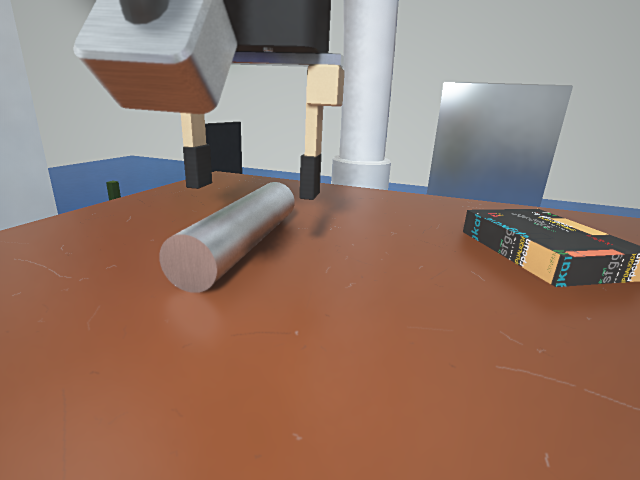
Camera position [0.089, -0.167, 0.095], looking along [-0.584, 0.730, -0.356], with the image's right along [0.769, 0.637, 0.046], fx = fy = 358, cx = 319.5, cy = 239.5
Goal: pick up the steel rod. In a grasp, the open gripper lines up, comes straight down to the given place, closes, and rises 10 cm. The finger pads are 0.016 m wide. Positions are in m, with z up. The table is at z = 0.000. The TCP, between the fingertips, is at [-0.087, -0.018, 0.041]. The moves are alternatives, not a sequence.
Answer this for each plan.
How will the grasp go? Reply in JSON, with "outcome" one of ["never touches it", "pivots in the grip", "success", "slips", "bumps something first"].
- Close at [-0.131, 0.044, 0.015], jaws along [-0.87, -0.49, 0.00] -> {"outcome": "pivots in the grip"}
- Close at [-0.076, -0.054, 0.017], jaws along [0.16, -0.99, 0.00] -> {"outcome": "bumps something first"}
